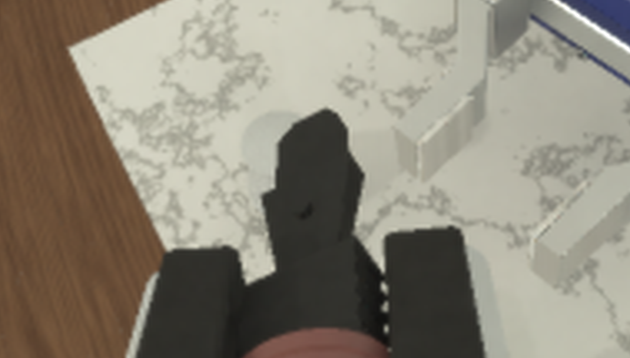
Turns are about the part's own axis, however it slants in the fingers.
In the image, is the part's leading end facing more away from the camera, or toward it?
Away

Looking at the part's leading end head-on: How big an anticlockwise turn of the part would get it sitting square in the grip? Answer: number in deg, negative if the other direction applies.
23.1
